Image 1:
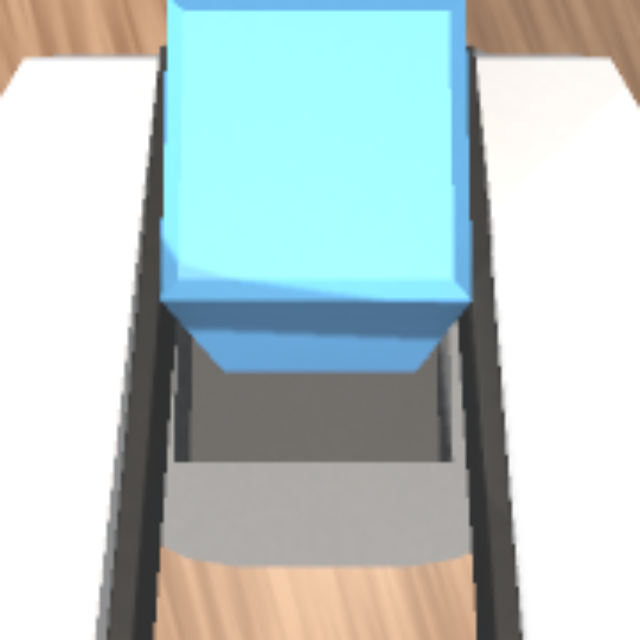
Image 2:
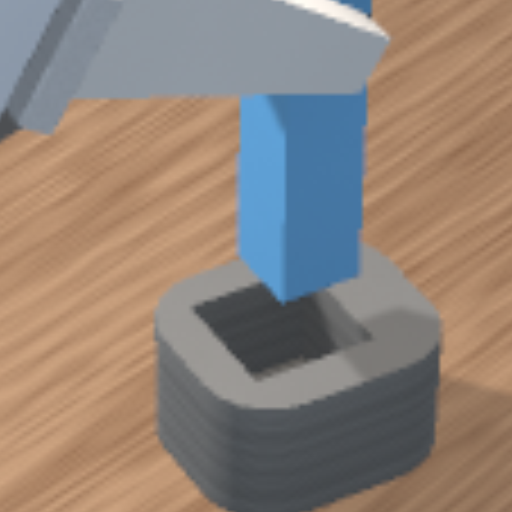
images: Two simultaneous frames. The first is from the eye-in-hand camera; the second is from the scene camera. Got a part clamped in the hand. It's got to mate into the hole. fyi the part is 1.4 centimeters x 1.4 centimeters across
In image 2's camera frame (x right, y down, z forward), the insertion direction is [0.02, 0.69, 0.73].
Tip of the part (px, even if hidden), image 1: (319, 274)
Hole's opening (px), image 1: (313, 320)
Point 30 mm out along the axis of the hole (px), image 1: (310, 283)
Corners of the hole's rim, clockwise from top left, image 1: (179, 183), (447, 183), (452, 463), (173, 463)
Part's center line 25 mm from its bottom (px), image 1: (318, 233)
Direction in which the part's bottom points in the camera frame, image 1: [0.00, 0.29, 0.96]
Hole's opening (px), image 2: (281, 322)
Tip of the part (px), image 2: (298, 269)
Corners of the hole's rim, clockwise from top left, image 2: (190, 307), (305, 266), (373, 338), (256, 381)
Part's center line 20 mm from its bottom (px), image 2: (301, 167)
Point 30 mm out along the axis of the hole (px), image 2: (284, 172)
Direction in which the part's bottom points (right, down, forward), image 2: [0.02, 0.68, 0.73]
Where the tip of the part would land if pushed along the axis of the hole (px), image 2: (296, 319)
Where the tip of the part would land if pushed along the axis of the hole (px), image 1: (320, 287)

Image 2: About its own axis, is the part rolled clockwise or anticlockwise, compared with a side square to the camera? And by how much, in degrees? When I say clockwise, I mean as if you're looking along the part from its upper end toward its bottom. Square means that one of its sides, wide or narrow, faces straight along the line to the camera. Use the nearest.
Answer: 31° anticlockwise

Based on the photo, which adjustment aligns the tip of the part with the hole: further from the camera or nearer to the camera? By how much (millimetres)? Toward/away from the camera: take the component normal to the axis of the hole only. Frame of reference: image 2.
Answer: 0.9 mm nearer

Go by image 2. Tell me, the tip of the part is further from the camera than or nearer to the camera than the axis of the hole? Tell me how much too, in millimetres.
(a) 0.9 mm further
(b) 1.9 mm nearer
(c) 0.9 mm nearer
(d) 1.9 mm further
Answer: a
